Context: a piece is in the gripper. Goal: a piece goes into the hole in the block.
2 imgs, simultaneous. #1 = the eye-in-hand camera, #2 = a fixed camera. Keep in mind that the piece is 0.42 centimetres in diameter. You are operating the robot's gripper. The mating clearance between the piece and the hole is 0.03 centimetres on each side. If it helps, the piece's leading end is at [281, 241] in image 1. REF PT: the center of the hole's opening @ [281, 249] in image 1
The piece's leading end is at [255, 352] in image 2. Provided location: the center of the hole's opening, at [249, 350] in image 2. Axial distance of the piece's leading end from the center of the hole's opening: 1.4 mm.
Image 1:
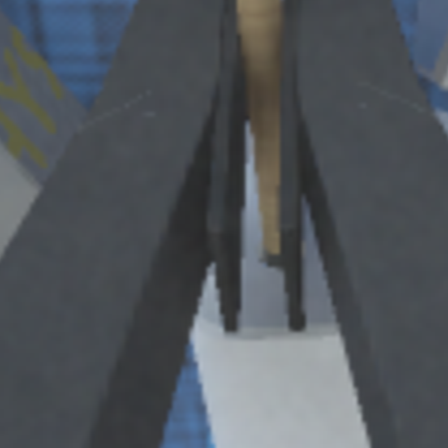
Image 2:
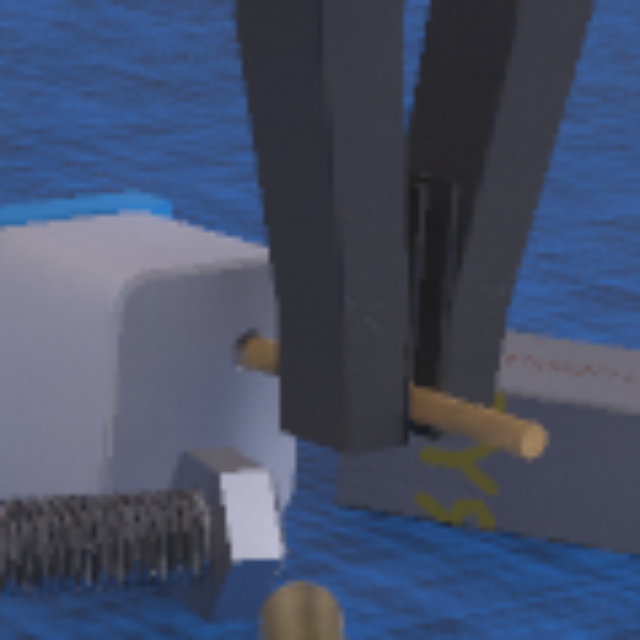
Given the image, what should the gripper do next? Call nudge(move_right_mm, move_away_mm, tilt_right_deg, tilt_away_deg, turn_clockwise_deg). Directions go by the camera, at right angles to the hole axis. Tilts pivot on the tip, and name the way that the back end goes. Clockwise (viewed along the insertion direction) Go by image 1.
nudge(-0.2, 0.1, 0, 0, 0)
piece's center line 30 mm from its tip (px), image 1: [260, 18]
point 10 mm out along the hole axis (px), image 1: [274, 184]
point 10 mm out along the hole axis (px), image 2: [302, 367]
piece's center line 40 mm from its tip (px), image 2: [479, 424]
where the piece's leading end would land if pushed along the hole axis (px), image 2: [248, 350]
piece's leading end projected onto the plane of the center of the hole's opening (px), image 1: [282, 250]
